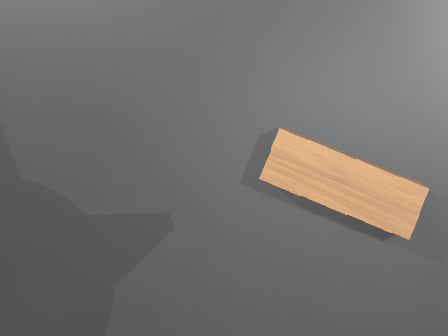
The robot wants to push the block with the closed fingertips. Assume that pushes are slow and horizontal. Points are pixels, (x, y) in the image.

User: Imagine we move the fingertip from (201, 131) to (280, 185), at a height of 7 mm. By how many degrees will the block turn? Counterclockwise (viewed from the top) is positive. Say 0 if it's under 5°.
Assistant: 11
